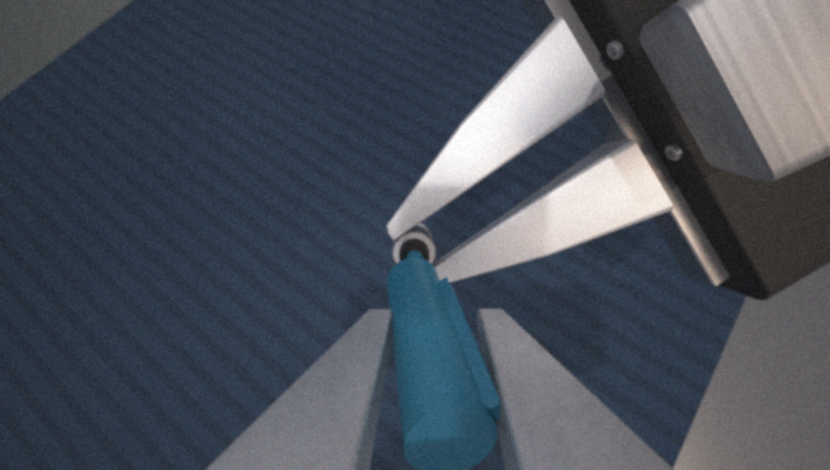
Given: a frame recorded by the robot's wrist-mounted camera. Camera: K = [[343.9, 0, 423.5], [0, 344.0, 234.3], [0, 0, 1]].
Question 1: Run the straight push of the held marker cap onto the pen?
No. Swing the held marker cap's back end 6° left and 13° up in the image, pivoting on its leading end. Shift the held marker cap 1 mm right and 4 mm up in the image. Then guide it straight on.
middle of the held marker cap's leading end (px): (412, 279)
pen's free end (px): (414, 261)
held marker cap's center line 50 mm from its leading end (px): (450, 437)
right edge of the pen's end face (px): (419, 261)
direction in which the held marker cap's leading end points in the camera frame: [-0.15, -0.37, 0.92]
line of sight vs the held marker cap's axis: 30°
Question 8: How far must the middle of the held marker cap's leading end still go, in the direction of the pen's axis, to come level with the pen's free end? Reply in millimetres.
Can't tell exactly when looking along the axis: about 3 to 14 mm. A side view would settle it.
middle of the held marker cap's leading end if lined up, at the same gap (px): (415, 266)
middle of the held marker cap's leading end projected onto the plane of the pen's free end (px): (412, 274)
